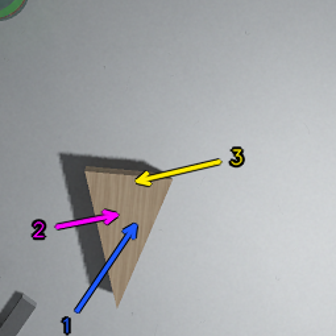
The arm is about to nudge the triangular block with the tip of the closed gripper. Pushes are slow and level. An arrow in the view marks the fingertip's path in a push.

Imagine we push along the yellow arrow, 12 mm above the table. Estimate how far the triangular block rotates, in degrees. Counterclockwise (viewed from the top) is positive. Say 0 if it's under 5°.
19
